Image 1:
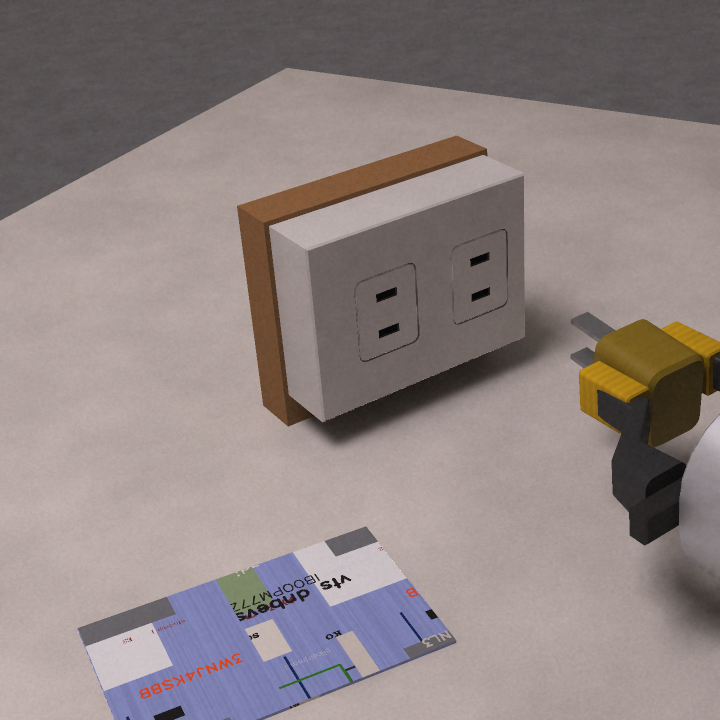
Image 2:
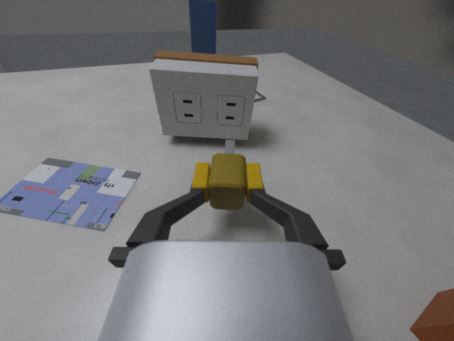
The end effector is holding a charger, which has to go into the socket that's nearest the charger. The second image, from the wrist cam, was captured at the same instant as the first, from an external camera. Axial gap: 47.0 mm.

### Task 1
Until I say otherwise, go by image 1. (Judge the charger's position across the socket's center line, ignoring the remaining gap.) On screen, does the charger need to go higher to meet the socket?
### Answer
Yes
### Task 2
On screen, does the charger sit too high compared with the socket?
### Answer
No
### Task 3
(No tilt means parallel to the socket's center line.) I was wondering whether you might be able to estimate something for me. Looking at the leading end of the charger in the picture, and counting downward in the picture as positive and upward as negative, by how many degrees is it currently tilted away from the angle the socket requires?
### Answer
-4°
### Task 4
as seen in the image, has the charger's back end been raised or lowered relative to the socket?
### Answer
it's been lowered.
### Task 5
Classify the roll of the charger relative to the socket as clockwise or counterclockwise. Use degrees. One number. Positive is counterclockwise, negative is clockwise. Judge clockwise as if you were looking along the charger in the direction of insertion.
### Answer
3
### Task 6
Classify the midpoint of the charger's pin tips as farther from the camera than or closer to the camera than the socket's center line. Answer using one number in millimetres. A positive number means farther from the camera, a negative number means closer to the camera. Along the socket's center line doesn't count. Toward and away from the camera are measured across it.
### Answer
0.3
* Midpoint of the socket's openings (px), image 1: (480, 277)
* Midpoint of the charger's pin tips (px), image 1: (578, 334)
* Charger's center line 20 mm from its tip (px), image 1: (623, 366)
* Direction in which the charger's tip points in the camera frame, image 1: [-0.52, -0.46, 0.72]
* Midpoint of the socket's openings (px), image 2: (230, 111)
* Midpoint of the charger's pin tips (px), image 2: (230, 147)
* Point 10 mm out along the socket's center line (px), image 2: (230, 117)
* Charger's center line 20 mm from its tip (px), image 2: (228, 169)
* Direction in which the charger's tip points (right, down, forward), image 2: [0.06, -0.76, 0.64]
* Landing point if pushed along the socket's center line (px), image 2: (230, 112)
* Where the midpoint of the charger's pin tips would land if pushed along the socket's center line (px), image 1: (479, 279)
